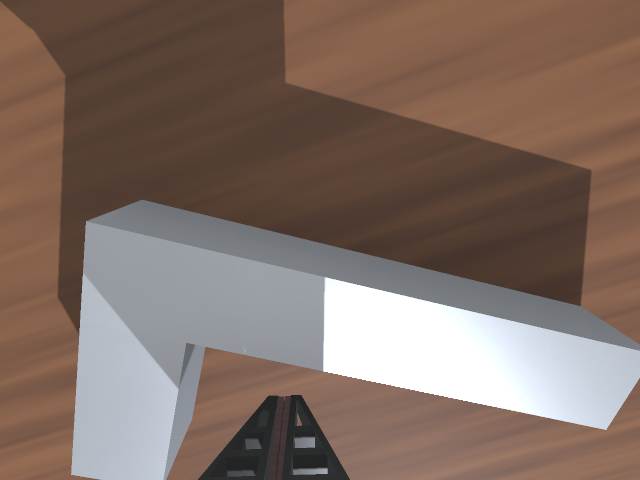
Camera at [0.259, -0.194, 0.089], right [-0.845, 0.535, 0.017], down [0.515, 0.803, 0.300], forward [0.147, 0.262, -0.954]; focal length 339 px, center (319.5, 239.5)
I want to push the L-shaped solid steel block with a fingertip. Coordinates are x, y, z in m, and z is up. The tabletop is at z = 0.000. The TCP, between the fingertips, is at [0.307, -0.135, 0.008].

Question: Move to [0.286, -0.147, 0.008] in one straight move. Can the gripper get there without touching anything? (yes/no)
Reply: no

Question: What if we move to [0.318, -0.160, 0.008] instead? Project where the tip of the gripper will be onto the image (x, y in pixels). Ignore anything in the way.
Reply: [202, 358]
